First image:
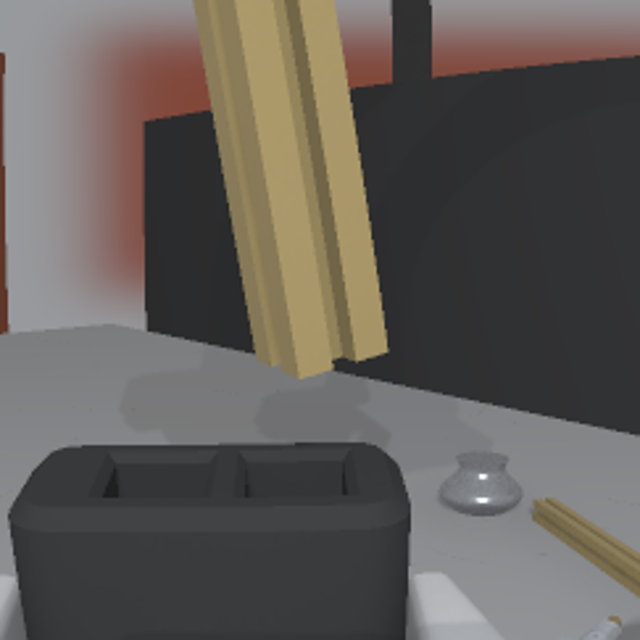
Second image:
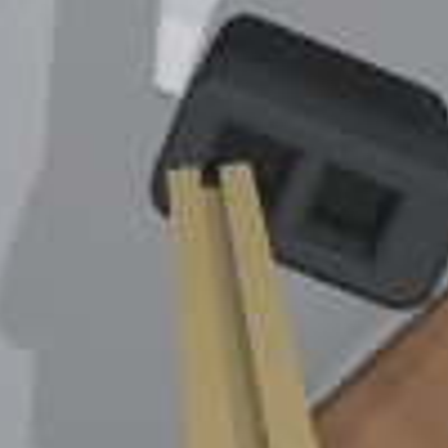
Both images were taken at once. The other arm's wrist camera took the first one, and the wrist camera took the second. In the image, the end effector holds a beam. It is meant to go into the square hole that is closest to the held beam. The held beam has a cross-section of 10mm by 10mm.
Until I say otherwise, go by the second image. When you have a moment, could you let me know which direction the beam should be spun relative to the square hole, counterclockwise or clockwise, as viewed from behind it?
Clockwise

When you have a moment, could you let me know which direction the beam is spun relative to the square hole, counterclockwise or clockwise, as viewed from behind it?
Counterclockwise

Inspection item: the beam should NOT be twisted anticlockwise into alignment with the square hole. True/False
True

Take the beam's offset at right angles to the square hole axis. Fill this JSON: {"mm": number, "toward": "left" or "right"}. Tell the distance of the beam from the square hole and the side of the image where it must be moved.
{"mm": 3, "toward": "right"}

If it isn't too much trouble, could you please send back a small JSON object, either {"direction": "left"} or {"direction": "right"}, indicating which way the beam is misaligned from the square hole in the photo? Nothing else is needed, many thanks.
{"direction": "left"}

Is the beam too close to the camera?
No.

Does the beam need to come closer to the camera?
Yes.

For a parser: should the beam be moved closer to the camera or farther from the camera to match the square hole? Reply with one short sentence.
It should be moved closer to the camera.

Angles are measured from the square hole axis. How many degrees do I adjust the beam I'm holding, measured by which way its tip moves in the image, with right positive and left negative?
8°

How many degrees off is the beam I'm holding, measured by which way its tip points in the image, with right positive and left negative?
-8°

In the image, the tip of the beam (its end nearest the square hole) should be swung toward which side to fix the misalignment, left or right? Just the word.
right
